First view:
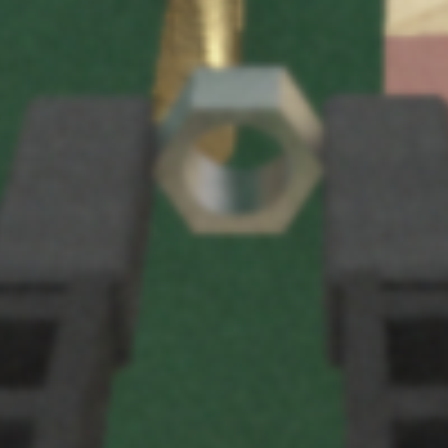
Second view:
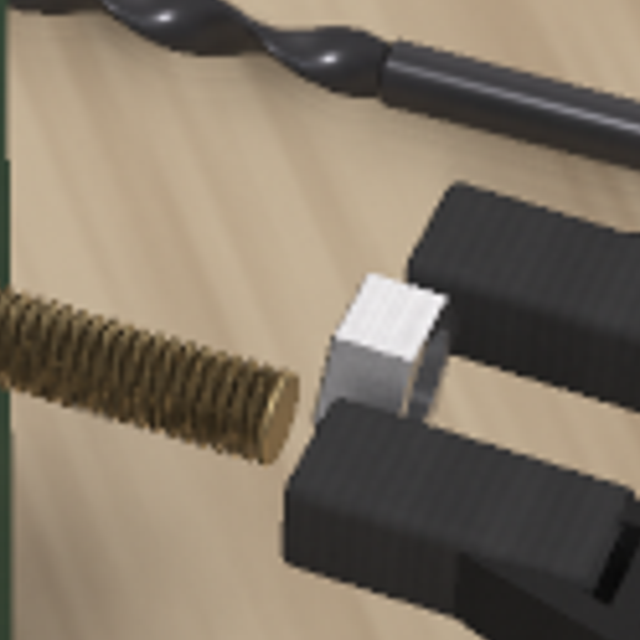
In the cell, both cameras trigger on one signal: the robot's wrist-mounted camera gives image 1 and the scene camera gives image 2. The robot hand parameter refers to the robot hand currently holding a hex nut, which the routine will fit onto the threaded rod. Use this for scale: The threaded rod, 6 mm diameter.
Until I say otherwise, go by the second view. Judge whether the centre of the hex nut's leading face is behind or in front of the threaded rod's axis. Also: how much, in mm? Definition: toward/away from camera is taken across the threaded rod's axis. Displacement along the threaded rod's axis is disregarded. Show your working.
The second view: leading end at (343, 360), threaded rod at (283, 419)
The first view: leading end at (240, 126), threaded rod at (191, 140)
Let g be the gap along the axis, d the offset away from the second view's camera, and s the offset downward in the second view
s ≈ -4.3 mm
In the second view it looks 2.4 mm out along the axis: 0.97 g + 0.23 d = 2.4
In the first view it looks 3.1 mm across the axis (right is positive): 0.74 d - 0.67 s = 3.1
Solving: g = 2.4 mm, d = 0.3 mm
Final answer: 0.3 mm behind

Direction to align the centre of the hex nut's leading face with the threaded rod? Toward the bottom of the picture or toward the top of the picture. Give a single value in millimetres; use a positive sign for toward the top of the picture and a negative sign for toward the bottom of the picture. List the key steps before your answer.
Leading end at (343, 360), threaded rod at (283, 419)
Gap along the axis ≈ 2.4 mm
Pushed straight on, it lands at (305, 349)
Its miss has a component of 74.3 px toward the top of the picture
Scale that way ≈ 17.15 px/mm
Offset = 74.3 / 17.15 = 4.3 mm
Final answer: -4.3

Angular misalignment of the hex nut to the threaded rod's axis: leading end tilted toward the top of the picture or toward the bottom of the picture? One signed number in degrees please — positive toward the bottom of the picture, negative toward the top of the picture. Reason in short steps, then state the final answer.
Leading end at (343, 360)
10 mm back along its center line: (504, 410)
If it were straight, that would be at (504, 407)
The difference has a component of 3.0 px toward the bottom of the picture
At about 17.24 px/mm, that's 3.0 / 17.24 = 0.2 mm
Its rear end leans asin(0.2 / 10) = 1° that way, so its leading end points toward the top of the picture
Final answer: -1

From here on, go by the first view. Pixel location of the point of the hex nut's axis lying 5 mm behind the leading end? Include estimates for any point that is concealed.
(237, 170)

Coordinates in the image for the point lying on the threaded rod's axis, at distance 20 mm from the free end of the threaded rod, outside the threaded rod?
(173, 333)

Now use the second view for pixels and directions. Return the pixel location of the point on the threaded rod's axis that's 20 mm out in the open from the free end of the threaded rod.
(606, 515)

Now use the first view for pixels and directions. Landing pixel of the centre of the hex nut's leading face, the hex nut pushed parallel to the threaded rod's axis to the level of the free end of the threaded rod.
(241, 107)

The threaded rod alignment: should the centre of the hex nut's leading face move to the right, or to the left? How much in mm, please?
3.2 mm left

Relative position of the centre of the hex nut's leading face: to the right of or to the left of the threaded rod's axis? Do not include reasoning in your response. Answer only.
Right

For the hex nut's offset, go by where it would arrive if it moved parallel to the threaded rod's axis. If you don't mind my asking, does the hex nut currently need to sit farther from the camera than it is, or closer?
farther

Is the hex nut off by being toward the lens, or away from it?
Toward the lens, 2.9 mm.

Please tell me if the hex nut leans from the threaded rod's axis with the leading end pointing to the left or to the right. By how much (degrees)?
0 degrees
